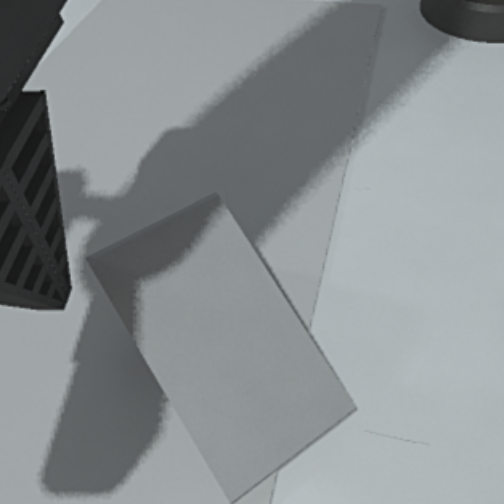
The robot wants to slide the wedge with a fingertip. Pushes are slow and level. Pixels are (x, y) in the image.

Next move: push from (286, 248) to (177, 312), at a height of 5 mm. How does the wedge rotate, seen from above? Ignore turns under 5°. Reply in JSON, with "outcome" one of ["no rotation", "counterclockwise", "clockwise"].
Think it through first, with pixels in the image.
In the image, it goes mostly left.
The center of mass is at (210, 320). Projected to the push's height, it's at (214, 331).
The push's line passes above the center of mass.
Pushing left, above the center of mass, turns it counterclockwise.
Answer: {"outcome": "counterclockwise"}
